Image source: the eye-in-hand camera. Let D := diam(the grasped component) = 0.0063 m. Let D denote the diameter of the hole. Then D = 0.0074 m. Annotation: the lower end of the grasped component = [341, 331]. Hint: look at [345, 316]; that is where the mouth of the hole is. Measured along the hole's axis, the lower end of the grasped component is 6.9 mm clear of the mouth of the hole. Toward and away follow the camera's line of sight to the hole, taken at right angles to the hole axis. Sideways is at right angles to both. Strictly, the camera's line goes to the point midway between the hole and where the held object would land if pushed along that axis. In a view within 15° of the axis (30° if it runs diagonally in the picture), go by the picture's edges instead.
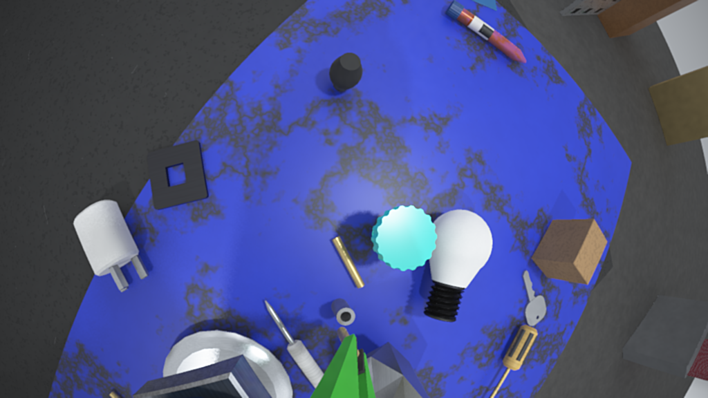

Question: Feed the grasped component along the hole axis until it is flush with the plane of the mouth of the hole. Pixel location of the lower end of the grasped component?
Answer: [340, 328]
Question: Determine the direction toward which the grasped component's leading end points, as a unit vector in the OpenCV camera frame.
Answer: [-0.18, 0.12, 0.98]
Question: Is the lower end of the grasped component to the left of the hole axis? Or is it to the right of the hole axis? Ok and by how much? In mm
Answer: 7.0 mm left
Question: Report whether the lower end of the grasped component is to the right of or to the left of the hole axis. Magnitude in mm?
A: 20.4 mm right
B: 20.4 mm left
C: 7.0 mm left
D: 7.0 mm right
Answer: C
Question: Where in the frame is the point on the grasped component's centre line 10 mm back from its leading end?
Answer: [344, 336]
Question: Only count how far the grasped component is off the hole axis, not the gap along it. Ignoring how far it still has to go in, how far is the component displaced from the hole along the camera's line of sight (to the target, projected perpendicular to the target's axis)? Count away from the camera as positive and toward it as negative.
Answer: +5.3 mm
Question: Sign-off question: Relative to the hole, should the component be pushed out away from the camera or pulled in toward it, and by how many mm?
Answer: In toward the camera, 5.3 mm
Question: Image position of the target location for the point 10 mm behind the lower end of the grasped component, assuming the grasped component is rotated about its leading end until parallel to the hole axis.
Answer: [344, 337]
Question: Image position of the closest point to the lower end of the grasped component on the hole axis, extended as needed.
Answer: [347, 319]
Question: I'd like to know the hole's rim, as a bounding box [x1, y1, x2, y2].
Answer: [340, 311, 351, 321]
